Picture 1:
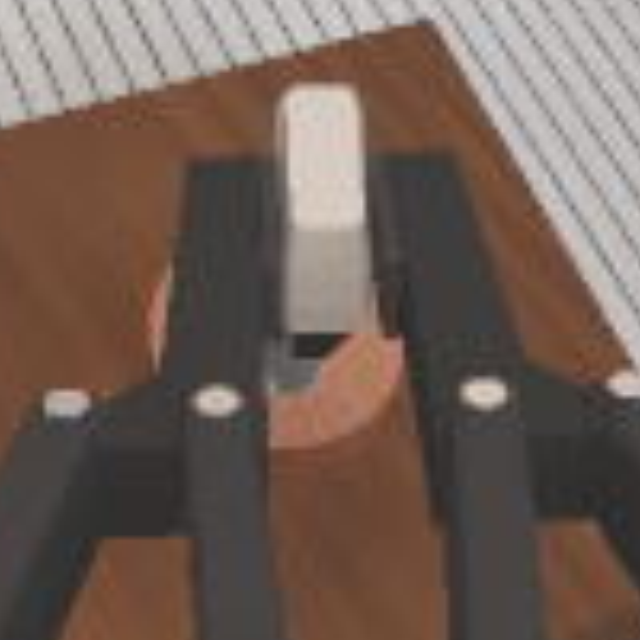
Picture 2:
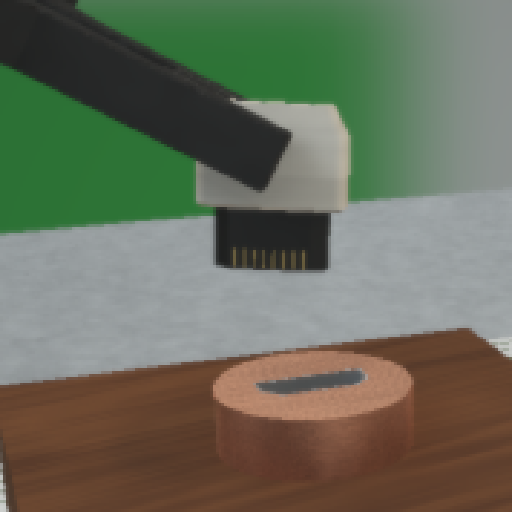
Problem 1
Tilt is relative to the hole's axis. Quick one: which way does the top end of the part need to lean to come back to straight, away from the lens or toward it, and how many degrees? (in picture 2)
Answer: Toward the lens, 6.6°
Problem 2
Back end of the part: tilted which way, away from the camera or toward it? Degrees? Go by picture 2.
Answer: Away from the camera, 6.6°
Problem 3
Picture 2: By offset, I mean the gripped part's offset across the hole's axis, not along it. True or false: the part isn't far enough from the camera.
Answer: True
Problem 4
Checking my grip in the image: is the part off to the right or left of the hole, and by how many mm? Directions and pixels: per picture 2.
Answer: Left, 8 mm
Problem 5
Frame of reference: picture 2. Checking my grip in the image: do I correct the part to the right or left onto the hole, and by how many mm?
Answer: Right, 8 mm
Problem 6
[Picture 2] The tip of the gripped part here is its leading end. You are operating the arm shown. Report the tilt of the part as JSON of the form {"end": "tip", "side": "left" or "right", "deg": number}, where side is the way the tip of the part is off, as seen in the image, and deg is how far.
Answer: {"end": "tip", "side": "left", "deg": 4.0}
